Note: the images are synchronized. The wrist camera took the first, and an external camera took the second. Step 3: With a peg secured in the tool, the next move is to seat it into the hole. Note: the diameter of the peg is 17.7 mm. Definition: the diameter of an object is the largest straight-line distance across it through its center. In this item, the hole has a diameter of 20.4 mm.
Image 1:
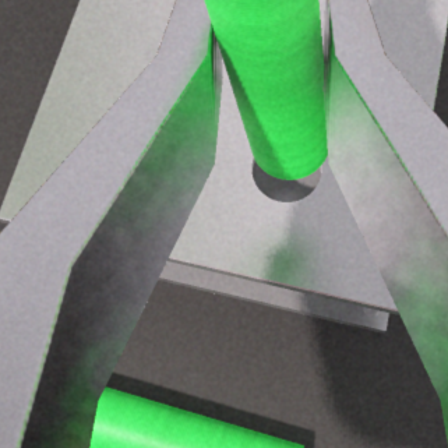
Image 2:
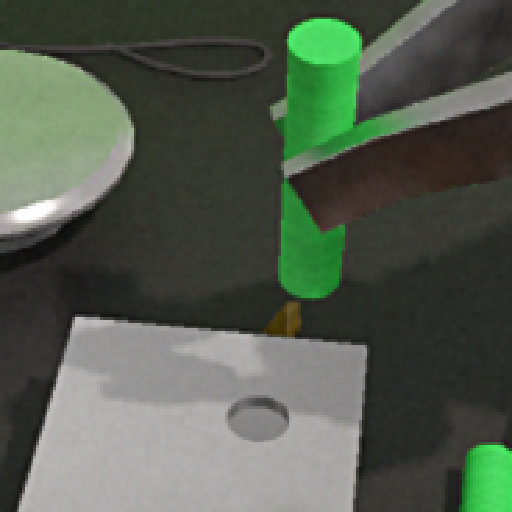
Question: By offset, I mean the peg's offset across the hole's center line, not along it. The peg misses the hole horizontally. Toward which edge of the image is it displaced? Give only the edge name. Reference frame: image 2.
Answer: right
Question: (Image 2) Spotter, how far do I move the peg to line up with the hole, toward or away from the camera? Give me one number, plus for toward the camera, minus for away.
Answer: +3 mm
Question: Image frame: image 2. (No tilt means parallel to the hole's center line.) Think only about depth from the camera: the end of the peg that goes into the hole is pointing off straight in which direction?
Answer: Away from the camera
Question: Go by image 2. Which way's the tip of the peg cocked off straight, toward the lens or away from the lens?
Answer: Away
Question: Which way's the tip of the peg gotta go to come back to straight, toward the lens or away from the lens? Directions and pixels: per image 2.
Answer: Toward
